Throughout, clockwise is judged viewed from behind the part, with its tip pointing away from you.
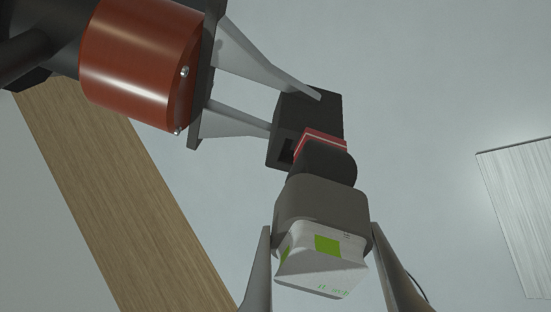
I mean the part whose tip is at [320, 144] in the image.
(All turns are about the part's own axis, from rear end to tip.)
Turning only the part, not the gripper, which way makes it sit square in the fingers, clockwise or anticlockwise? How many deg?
21° anticlockwise
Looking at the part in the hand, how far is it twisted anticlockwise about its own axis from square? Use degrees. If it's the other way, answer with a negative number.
-21
